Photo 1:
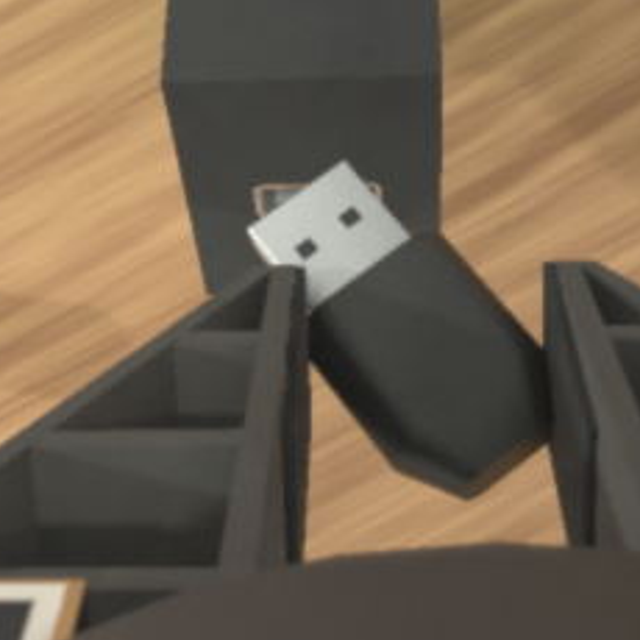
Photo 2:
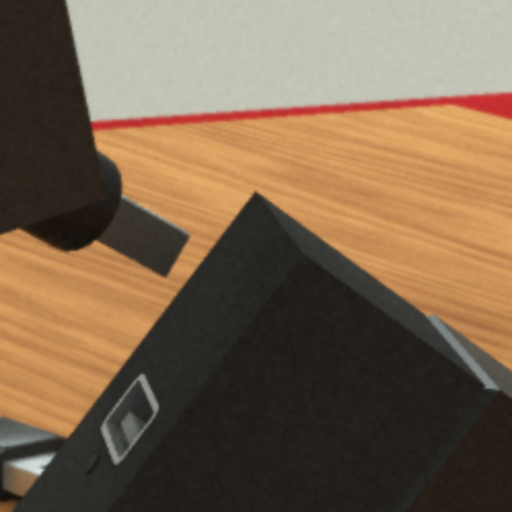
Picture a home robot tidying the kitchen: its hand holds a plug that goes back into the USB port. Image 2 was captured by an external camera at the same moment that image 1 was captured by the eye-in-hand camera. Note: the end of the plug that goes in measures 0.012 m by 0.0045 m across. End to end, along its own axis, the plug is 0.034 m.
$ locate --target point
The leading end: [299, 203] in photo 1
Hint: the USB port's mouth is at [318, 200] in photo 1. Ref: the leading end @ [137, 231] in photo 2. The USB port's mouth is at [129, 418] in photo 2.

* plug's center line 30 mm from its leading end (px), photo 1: [486, 430]
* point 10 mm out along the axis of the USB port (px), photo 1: [317, 278]
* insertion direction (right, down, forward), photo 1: [0.01, -0.80, 0.60]
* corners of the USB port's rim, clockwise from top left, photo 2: [139, 378], [155, 413], [120, 460], [105, 423]
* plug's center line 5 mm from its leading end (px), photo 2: [102, 212]
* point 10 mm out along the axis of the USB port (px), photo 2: [38, 355]
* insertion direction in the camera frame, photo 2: [0.75, 0.55, 0.37]
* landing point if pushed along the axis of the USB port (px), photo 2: [221, 292]
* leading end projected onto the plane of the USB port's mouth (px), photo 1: [300, 126]
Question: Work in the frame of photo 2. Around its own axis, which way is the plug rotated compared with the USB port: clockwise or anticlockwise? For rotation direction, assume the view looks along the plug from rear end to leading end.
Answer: anticlockwise
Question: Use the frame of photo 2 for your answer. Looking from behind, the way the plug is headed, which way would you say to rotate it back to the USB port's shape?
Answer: Clockwise.
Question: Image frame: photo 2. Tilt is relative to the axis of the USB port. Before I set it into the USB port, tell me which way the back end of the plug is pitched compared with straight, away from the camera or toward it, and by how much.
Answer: Toward the camera by 35°
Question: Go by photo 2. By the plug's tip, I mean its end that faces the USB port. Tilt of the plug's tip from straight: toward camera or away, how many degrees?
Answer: Away, 35°
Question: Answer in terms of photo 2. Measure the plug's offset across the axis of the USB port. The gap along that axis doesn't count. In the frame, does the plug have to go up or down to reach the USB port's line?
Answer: It has to go down in the frame.
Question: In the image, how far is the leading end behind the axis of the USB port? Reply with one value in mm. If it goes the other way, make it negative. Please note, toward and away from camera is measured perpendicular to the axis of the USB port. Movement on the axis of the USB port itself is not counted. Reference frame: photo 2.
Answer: -0.6
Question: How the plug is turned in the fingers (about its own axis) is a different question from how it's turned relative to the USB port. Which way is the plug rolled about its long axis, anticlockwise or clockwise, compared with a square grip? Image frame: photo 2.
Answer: anticlockwise
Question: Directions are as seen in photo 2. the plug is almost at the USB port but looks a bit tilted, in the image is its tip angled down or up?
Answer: its tip is angled up.
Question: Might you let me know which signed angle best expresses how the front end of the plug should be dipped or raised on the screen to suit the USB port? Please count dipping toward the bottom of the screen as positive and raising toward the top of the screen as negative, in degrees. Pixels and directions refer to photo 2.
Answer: +5°
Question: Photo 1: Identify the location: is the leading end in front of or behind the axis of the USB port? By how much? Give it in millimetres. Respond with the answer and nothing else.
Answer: in front, 13.9 mm
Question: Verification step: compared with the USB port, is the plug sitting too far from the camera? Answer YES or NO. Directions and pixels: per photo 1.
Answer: NO
